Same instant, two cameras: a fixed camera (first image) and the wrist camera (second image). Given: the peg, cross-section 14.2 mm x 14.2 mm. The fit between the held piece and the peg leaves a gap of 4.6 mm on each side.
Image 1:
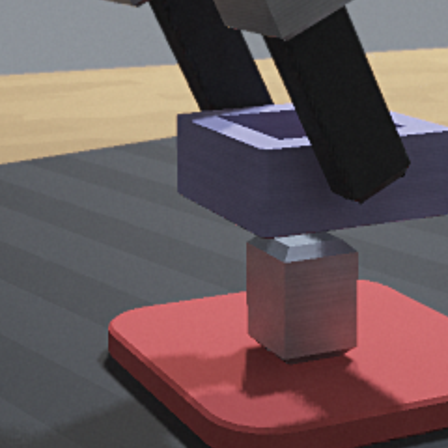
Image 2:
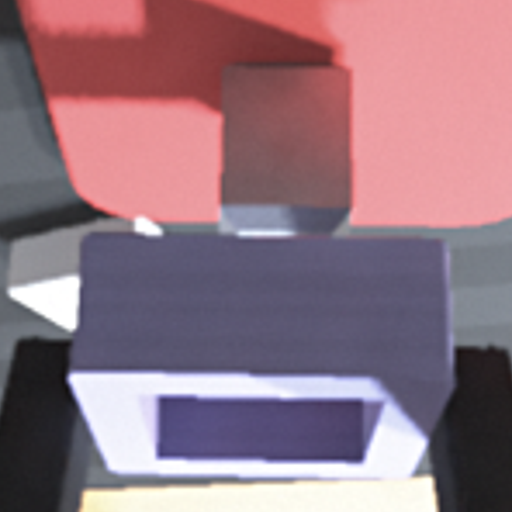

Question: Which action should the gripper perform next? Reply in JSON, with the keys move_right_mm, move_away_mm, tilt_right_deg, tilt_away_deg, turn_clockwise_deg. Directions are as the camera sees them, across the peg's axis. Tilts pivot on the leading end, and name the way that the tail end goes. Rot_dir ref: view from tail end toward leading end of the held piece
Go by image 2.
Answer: {"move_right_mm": 2.2, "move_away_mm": -0.1, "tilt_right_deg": 0, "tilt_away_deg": 0, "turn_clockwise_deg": 0}
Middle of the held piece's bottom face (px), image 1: [308, 203]
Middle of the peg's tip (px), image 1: [301, 235]
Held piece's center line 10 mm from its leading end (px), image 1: [308, 145]
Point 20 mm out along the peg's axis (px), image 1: [302, 121]
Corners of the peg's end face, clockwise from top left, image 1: [261, 232], [313, 225], [342, 239], [289, 246]
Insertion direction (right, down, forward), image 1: [0.02, 0.98, 0.21]
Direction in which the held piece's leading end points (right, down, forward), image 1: [0.01, 0.98, 0.22]
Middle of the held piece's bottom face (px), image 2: [262, 306]
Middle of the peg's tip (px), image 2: [284, 253]
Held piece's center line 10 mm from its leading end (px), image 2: [261, 394]
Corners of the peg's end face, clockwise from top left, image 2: [236, 231], [333, 233], [327, 273], [237, 271]
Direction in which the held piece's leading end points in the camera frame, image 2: [0.02, -0.94, 0.35]
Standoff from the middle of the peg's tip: 6.2 mm
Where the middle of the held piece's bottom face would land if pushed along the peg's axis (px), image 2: [263, 253]
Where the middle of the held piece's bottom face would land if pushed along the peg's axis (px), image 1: [308, 238]
